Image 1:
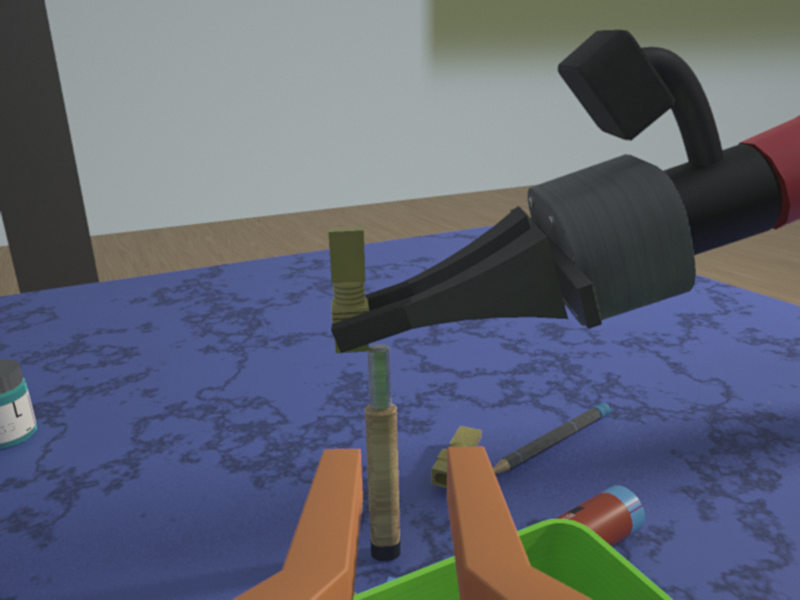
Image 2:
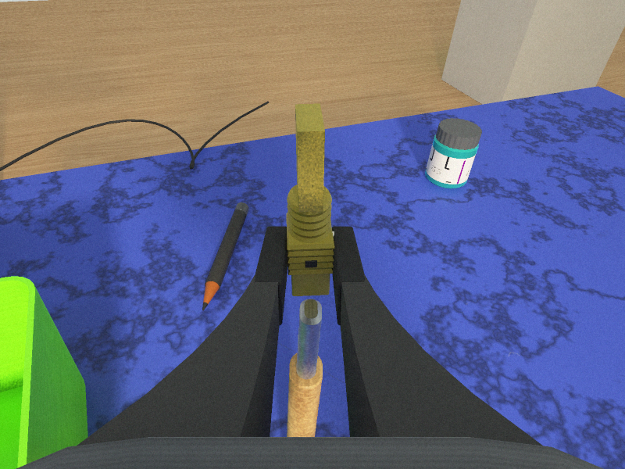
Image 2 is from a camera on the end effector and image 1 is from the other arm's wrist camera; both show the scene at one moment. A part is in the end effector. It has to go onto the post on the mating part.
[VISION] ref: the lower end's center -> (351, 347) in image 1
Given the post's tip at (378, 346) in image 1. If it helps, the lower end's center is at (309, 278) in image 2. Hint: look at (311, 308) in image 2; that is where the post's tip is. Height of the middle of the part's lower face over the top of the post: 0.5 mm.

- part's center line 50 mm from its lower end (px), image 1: (346, 247)
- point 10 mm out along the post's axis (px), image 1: (377, 327)
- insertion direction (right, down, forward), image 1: [0.02, 0.94, 0.34]
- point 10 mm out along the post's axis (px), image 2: (312, 287)
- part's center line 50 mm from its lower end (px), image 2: (309, 146)
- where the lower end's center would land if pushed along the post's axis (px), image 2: (309, 279)
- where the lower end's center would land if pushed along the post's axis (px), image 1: (351, 347)
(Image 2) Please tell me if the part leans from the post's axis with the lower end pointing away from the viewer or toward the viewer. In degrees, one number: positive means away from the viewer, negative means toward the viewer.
0
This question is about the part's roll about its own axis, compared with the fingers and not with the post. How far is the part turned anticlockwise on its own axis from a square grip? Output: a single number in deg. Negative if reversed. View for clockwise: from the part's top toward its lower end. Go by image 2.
3
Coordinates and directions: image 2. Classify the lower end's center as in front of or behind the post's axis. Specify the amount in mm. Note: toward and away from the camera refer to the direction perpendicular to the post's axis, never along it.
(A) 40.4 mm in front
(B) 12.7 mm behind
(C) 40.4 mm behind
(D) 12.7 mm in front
B
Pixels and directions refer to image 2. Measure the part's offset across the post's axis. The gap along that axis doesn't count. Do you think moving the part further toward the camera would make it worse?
No
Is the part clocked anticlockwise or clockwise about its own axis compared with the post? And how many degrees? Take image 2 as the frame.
anticlockwise, 3 degrees
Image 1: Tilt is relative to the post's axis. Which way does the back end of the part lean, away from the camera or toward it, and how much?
Toward the camera, 3 degrees.
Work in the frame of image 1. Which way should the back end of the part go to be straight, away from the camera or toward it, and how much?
Away from the camera, 3 degrees.
